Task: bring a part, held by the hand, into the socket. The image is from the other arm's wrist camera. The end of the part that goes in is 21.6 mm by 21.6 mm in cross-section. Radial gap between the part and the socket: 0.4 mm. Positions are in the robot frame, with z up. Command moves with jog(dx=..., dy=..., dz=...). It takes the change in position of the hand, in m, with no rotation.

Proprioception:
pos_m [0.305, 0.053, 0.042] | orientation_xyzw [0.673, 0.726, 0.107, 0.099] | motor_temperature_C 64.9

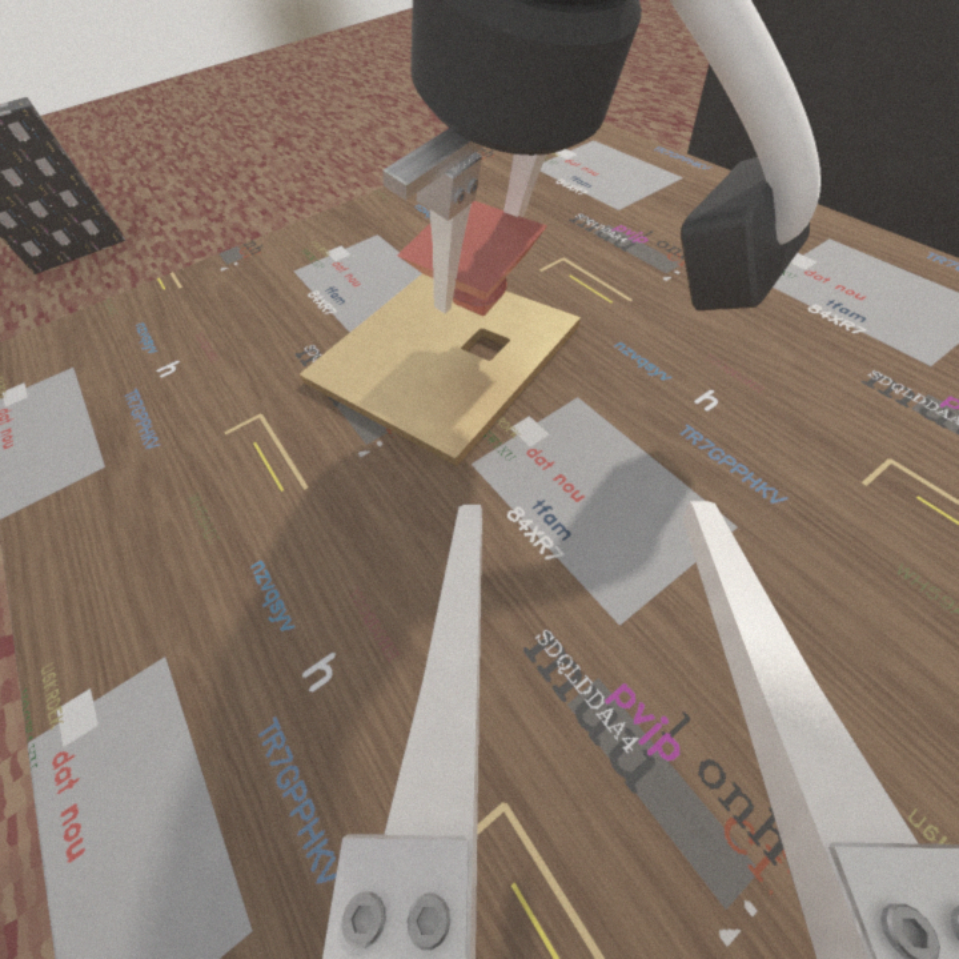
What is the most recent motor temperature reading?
64.9 C
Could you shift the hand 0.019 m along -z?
jog(dx=0.000, dy=0.000, dz=-0.019)
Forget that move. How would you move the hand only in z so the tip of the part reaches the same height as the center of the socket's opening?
jog(dx=0.000, dy=0.000, dz=-0.029)
